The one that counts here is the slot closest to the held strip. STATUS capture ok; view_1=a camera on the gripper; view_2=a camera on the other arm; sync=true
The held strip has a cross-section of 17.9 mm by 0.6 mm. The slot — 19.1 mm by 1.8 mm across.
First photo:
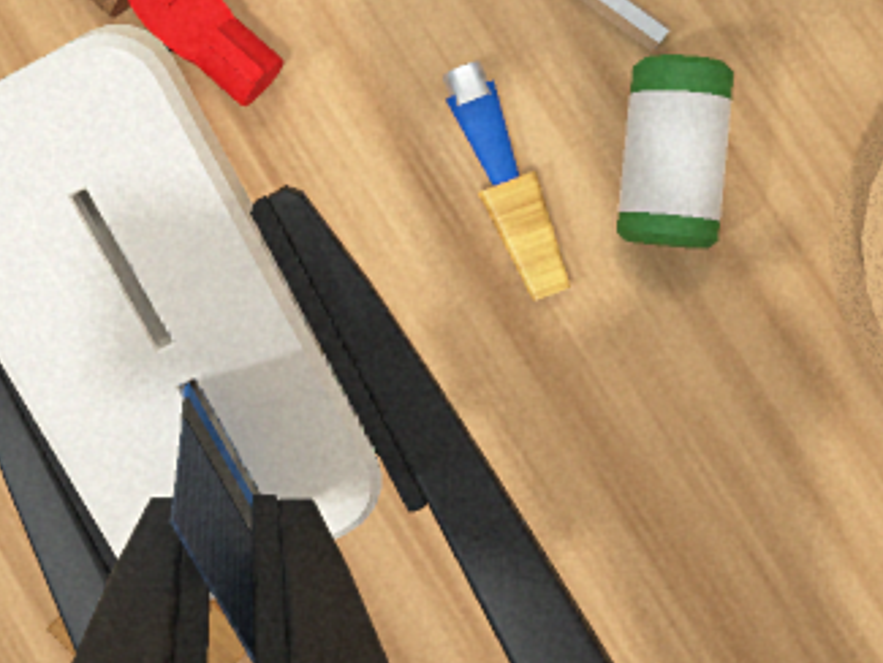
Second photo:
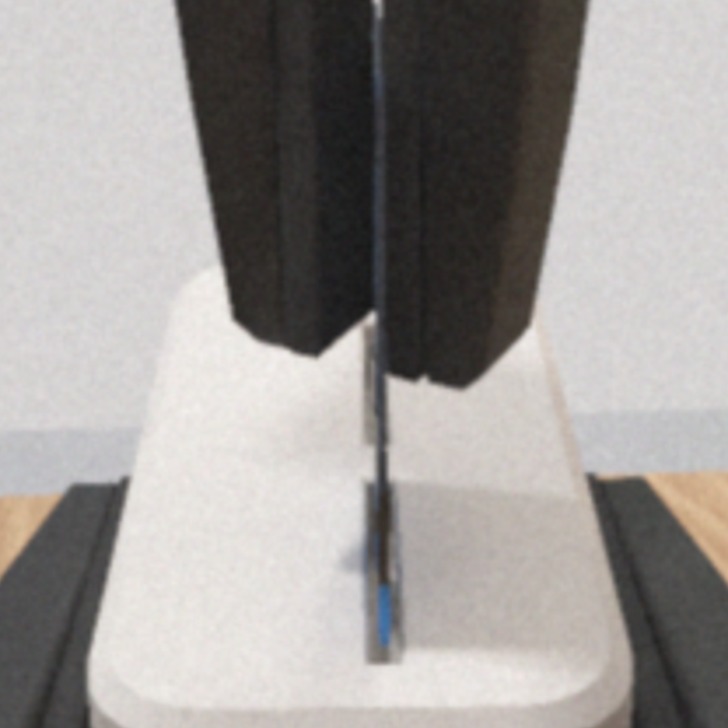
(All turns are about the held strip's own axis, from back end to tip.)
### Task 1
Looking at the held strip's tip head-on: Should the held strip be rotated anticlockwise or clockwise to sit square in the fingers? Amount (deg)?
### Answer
anticlockwise, 28°
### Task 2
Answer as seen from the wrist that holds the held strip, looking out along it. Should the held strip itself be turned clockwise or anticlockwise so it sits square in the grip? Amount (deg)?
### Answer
clockwise, 28°
